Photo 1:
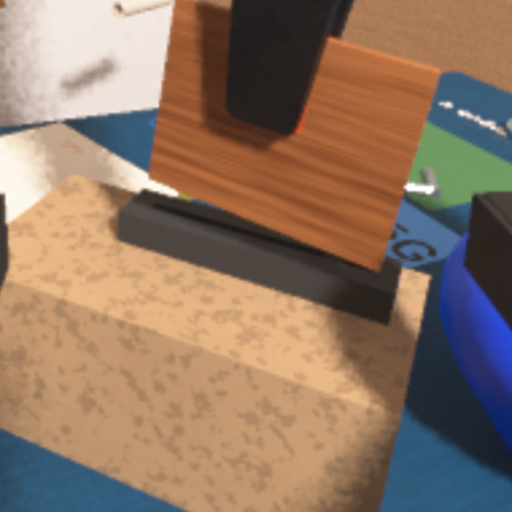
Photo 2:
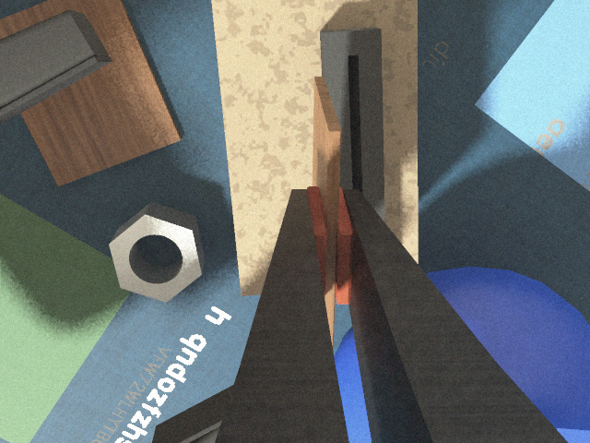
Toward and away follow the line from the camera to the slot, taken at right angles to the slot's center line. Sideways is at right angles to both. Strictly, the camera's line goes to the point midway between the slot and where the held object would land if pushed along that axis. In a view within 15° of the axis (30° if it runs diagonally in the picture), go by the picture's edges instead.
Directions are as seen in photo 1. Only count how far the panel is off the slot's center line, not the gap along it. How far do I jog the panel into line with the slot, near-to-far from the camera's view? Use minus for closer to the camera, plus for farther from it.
+11 mm

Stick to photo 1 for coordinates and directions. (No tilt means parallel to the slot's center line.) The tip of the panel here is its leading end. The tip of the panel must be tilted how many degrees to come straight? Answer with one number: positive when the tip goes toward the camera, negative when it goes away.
+3°

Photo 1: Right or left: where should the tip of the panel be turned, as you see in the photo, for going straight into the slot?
right

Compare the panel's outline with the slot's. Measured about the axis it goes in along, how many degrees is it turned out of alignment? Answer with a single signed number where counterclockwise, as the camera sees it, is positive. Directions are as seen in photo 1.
-4 degrees

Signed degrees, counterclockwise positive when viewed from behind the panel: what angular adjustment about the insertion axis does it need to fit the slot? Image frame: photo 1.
+4

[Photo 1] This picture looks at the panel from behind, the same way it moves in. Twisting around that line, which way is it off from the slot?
Clockwise.
